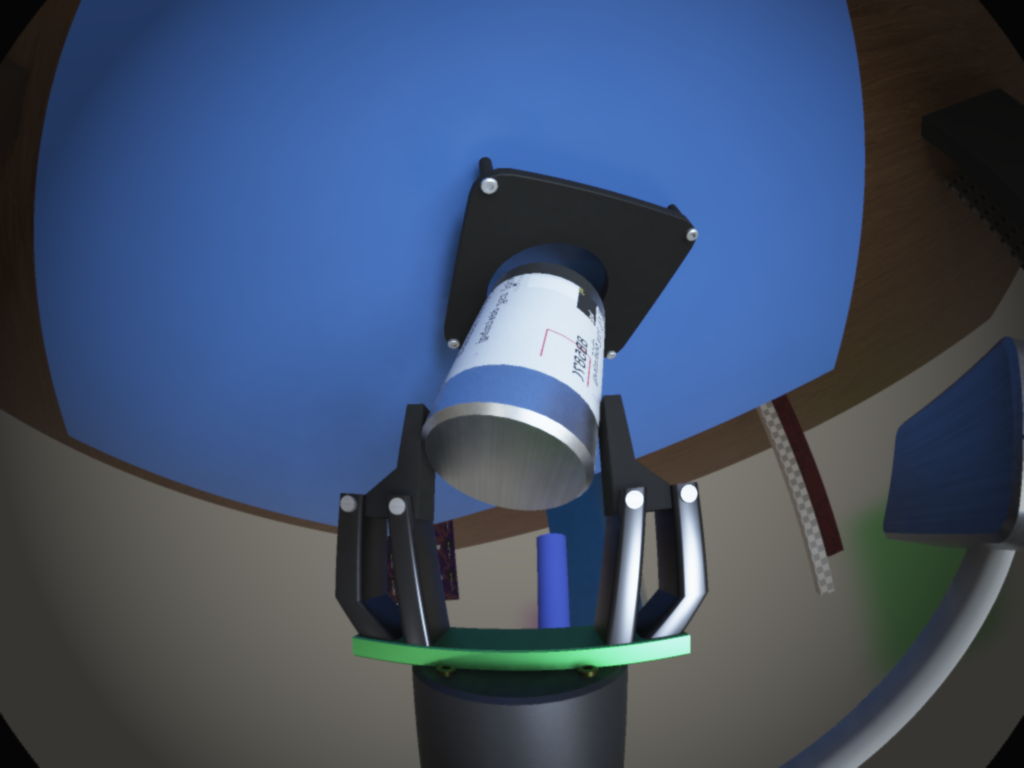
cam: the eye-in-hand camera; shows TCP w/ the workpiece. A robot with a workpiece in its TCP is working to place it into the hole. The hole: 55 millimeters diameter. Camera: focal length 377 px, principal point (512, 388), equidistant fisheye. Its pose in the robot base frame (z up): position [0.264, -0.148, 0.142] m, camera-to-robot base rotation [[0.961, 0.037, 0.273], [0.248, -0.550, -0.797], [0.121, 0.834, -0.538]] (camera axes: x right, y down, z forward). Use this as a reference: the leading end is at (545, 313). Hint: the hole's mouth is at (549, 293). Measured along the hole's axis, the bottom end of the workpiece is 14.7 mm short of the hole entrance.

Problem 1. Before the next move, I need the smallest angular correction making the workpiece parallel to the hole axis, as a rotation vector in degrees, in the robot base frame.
[7, 22, 0]
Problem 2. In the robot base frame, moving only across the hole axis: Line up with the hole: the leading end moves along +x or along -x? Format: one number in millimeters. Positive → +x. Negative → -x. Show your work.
Move right ≈ 3.5 mm, along [0.88, 0.48, 0.00]
Move farther from the camera ≈ 3.5 mm, along [0.48, -0.88, 0.00]
x: 3.5 × 0.88 + 3.5 × 0.48 = 4.8 mm
Final answer: 4.8
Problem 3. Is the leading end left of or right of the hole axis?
Left
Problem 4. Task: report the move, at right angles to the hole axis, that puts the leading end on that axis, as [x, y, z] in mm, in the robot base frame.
[4.7, -1.4, 0.0]
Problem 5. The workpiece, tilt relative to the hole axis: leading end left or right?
Right
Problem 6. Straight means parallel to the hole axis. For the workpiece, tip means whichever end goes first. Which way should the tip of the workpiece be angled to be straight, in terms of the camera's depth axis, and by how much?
Toward the camera, 17°
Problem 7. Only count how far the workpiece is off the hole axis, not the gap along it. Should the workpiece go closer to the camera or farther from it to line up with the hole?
Farther
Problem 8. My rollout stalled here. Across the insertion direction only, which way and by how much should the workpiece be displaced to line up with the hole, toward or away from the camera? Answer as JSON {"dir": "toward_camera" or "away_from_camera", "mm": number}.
{"dir": "away_from_camera", "mm": 3.5}
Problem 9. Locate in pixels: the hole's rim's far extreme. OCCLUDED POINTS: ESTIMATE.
(558, 331)
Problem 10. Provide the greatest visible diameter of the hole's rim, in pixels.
123 px
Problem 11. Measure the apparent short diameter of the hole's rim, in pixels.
88 px
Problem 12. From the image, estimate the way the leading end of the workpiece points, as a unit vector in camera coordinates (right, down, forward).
[0.21, -0.69, 0.69]
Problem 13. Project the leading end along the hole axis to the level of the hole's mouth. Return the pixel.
(539, 289)
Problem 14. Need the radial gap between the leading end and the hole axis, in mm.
4.9 mm
